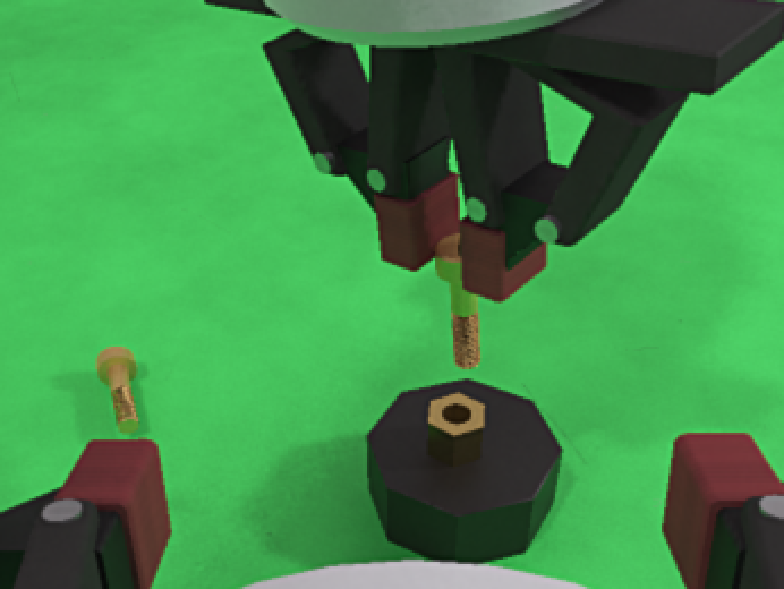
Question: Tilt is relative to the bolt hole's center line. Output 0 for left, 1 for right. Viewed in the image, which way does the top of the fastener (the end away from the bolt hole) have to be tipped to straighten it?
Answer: 1
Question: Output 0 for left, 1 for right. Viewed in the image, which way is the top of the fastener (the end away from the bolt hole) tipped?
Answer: 0
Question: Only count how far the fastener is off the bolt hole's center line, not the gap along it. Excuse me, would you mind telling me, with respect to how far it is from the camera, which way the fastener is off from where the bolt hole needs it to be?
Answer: Too far from the camera
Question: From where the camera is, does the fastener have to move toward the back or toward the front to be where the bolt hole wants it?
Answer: front
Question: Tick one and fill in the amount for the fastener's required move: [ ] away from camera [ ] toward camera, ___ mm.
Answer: Toward camera, 2 mm
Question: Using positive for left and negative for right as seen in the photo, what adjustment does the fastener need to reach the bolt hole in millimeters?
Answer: +2 mm
